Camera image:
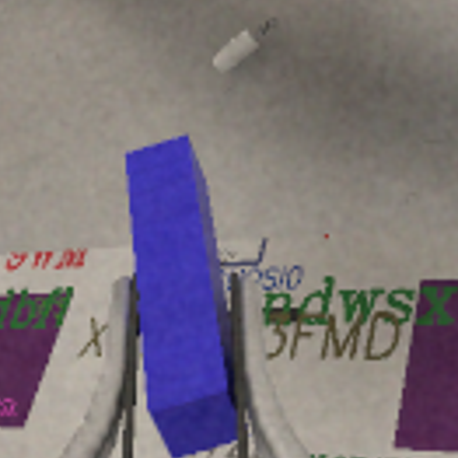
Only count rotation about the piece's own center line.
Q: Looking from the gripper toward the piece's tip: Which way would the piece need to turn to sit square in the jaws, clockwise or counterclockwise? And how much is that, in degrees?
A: 16.9 degrees clockwise

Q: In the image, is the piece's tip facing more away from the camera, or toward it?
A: Away
